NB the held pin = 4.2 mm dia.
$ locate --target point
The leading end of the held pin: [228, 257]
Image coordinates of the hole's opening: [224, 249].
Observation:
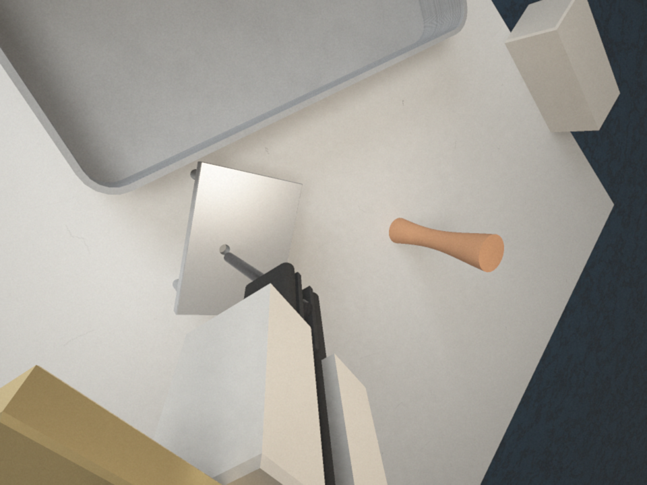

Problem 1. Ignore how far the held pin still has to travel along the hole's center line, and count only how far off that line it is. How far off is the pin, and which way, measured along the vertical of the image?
1.0 mm toward the bottom
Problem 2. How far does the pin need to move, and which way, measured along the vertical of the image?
1.0 mm toward the top
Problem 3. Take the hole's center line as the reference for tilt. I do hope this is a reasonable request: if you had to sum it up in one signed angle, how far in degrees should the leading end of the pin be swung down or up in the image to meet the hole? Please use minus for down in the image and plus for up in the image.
+2°
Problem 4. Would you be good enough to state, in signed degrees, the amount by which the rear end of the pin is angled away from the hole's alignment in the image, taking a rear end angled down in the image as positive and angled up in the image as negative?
-2°
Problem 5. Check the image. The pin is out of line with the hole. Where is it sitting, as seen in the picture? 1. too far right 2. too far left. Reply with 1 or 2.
2
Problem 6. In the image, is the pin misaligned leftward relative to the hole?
Yes
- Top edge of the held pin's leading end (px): [228, 252]
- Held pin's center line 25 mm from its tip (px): [249, 271]
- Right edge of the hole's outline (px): [230, 249]
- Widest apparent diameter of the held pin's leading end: 10 px
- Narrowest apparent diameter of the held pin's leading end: 10 px
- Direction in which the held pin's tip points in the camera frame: [-0.50, -0.17, 0.85]
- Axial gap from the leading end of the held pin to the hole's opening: 9.7 mm
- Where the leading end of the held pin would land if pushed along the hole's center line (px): [221, 252]
